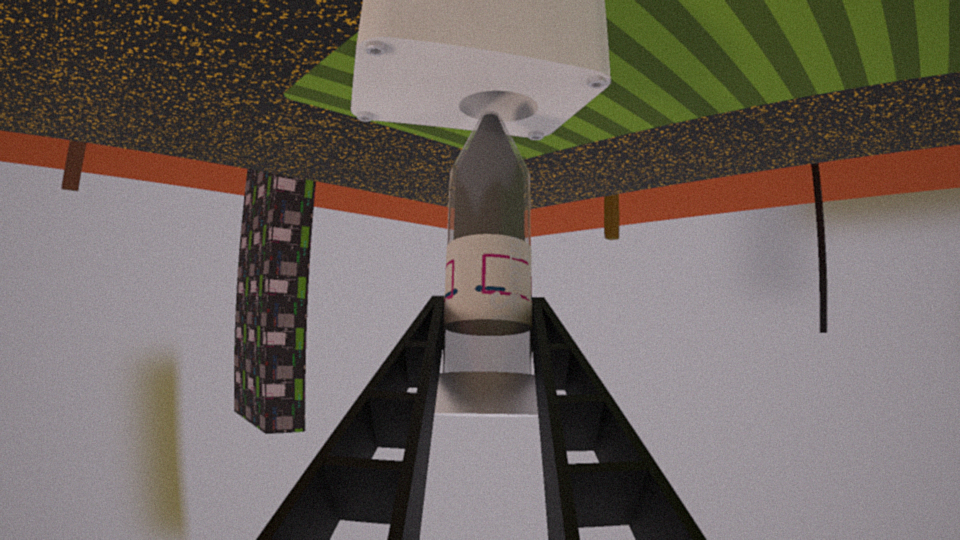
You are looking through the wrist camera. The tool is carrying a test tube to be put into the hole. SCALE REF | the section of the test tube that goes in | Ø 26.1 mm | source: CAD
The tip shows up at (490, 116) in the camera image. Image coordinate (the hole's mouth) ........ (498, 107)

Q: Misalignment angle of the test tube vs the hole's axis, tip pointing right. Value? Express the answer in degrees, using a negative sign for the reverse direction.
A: -0.8

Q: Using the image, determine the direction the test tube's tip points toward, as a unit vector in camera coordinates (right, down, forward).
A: [0.02, -0.95, 0.30]

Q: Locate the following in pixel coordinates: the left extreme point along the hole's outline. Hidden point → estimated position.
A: (458, 106)

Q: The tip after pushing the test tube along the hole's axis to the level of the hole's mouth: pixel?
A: (490, 106)

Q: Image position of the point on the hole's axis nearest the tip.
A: (498, 116)

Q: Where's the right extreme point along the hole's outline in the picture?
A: (538, 108)

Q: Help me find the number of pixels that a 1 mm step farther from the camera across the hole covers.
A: 1.1

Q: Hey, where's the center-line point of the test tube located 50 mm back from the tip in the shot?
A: (488, 251)

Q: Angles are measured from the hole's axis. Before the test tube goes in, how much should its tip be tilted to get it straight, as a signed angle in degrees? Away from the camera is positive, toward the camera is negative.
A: -11.9°

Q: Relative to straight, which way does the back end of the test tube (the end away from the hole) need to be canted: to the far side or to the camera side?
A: Far side
